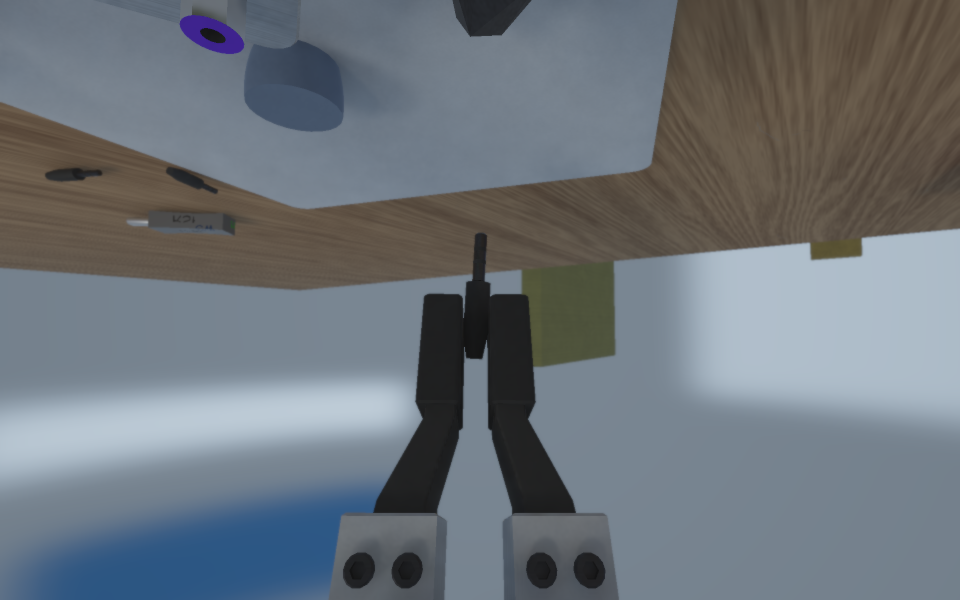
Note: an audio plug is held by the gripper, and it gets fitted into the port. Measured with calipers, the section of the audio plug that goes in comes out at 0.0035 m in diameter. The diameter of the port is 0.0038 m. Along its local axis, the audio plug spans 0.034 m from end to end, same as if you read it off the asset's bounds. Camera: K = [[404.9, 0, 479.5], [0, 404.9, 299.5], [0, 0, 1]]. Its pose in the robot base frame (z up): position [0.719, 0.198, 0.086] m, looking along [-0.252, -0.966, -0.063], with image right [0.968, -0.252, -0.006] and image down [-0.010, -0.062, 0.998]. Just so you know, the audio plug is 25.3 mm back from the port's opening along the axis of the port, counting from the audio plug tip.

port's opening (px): (213, 35)
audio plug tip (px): (481, 233)
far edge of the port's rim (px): (217, 42)
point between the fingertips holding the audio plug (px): (476, 318)
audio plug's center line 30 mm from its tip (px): (475, 341)
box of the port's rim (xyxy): [200, 27, 225, 43]
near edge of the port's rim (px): (208, 28)
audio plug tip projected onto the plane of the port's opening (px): (481, 145)

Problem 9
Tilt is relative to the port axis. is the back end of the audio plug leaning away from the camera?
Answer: no

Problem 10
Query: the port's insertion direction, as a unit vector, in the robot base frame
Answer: [0.00, 0.00, -1.00]

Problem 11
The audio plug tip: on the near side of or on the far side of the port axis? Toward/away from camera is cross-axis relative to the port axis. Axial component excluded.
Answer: far side

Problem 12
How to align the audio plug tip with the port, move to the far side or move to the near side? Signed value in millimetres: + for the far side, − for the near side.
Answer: -29

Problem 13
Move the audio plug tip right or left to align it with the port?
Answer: left

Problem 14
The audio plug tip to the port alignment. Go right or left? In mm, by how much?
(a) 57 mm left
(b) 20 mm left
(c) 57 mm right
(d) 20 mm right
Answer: a

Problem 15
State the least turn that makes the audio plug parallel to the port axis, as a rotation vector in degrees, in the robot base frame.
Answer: [6, 1, 0]

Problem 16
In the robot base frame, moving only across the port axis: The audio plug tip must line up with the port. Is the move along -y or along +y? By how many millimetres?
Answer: +y, 53 mm

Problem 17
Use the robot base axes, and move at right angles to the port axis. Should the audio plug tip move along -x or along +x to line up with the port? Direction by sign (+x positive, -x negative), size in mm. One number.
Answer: -35
